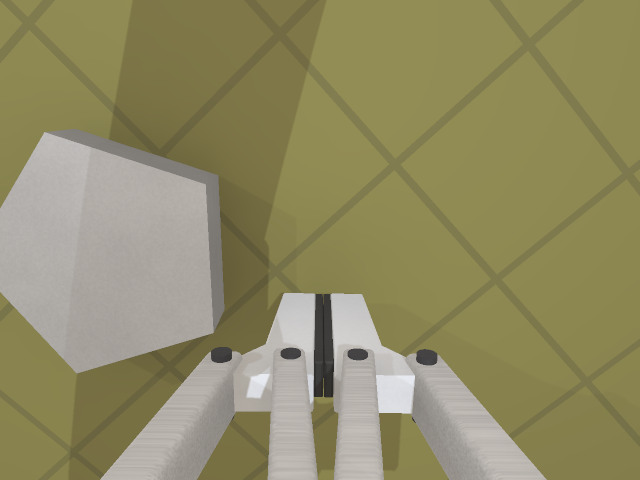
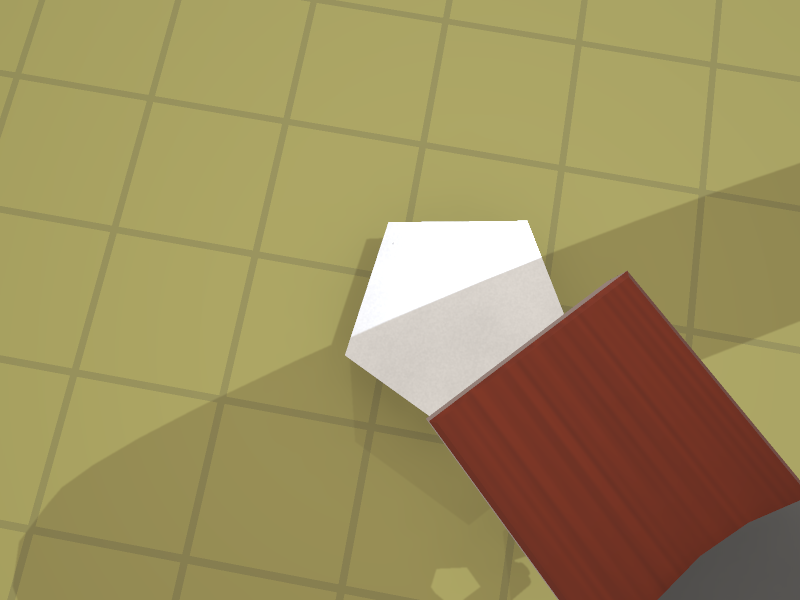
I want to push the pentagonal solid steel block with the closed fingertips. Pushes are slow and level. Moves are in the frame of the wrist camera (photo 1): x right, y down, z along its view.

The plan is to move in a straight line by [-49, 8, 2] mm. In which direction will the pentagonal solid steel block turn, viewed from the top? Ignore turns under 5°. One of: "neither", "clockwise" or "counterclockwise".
clockwise
